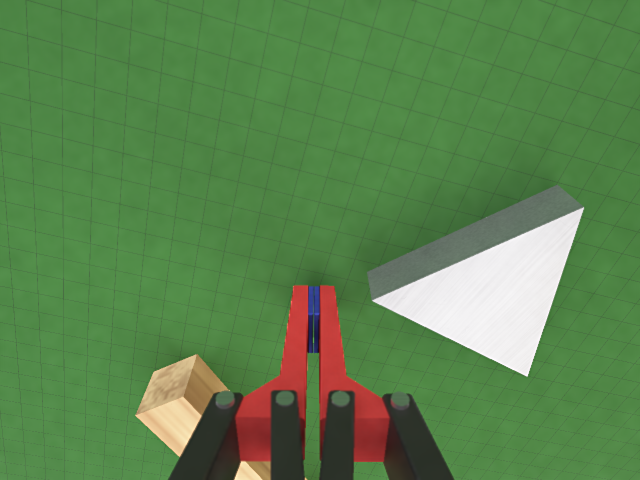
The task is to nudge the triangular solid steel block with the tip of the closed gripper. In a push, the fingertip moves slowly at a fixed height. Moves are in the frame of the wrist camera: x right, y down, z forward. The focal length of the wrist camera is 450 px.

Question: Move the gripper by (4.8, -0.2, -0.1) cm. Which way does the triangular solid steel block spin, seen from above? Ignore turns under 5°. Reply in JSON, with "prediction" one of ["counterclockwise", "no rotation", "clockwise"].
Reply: {"prediction": "clockwise"}

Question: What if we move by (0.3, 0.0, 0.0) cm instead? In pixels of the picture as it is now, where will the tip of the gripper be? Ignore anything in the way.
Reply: (321, 305)

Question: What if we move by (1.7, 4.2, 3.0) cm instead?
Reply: (354, 393)

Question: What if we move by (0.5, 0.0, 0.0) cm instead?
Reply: (328, 305)
